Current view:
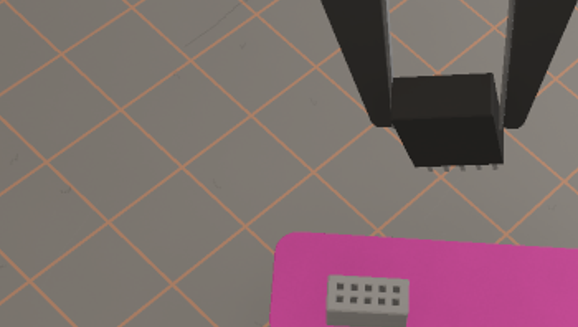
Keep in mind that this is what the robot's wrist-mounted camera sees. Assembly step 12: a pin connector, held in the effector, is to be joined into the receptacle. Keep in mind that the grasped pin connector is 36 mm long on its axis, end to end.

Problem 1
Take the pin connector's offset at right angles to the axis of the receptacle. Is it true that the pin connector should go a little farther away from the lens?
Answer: No

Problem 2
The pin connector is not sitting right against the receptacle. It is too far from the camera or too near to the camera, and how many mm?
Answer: Too far from the camera, by 14.7 mm.

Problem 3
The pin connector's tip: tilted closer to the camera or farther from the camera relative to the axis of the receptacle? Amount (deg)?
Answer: farther, 17°
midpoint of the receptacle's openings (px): (368, 294)
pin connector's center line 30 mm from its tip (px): (445, 107)
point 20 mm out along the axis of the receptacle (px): (370, 256)
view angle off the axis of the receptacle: 26°
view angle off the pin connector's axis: 20°
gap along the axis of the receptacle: 42.6 mm
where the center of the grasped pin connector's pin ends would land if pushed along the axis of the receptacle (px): (442, 253)
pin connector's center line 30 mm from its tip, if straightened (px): (483, 70)
